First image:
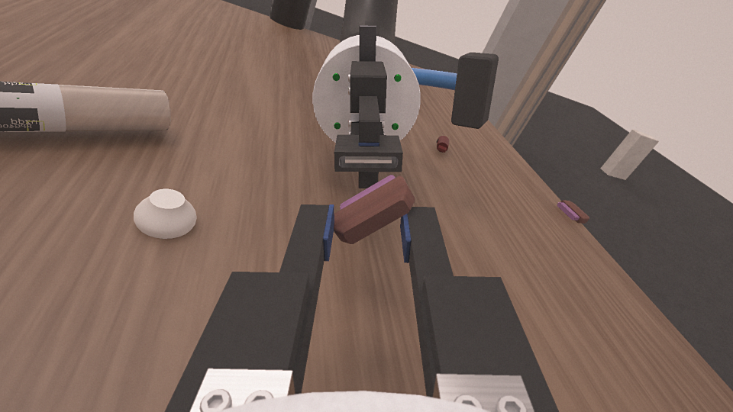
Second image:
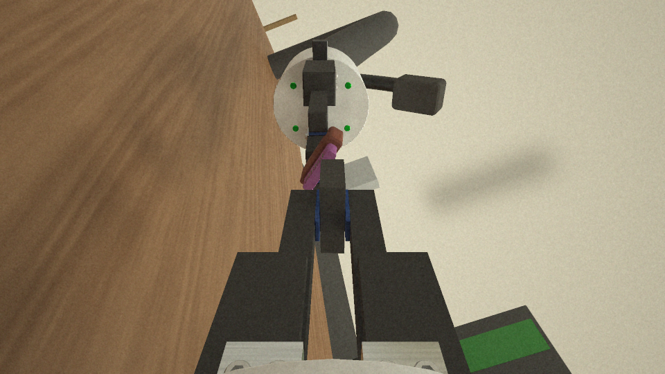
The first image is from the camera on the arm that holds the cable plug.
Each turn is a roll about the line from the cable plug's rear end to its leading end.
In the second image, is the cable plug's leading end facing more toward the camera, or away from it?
toward
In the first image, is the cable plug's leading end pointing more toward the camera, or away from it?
away
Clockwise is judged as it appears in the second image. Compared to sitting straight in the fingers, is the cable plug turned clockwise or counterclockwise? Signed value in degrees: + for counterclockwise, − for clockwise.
-31.3
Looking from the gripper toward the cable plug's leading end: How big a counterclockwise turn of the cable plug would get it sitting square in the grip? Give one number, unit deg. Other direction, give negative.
-31.3
